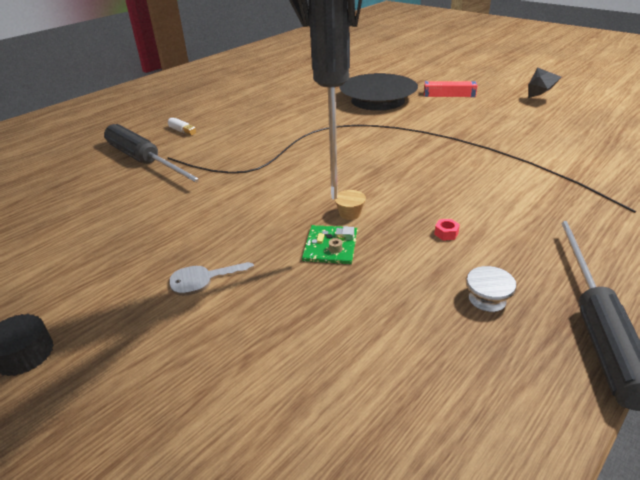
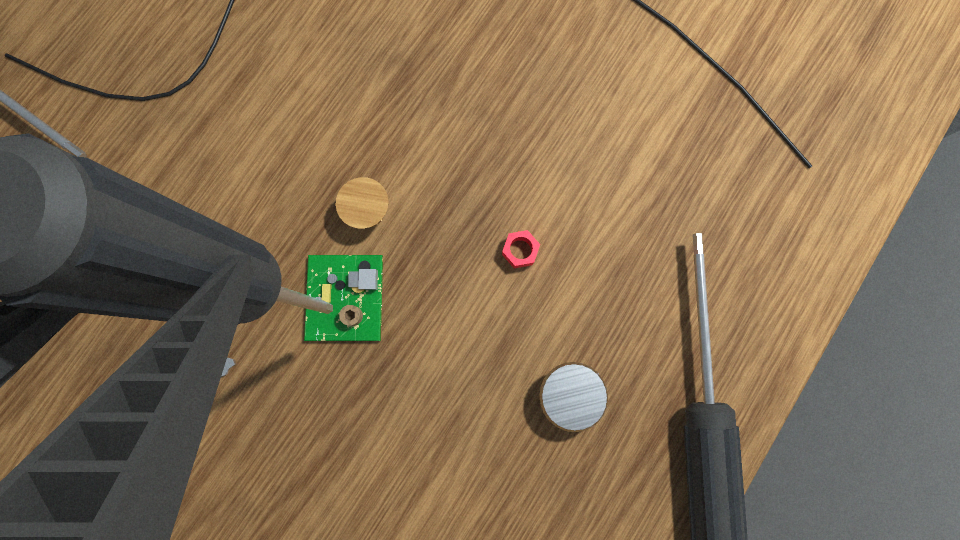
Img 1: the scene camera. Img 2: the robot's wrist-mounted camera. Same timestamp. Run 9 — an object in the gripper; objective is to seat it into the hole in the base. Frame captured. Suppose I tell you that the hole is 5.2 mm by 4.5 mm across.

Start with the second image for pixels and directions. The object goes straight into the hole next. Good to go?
Yes. It's lined up and straight, so guide it straight in.
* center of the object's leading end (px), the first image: (334, 198)
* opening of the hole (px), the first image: (335, 242)
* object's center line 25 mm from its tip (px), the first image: (333, 165)
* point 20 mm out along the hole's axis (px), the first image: (334, 219)
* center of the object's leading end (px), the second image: (328, 308)
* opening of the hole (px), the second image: (349, 315)
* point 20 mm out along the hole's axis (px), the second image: (338, 312)
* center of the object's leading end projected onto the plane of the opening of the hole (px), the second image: (349, 314)
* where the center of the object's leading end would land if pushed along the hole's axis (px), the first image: (335, 242)
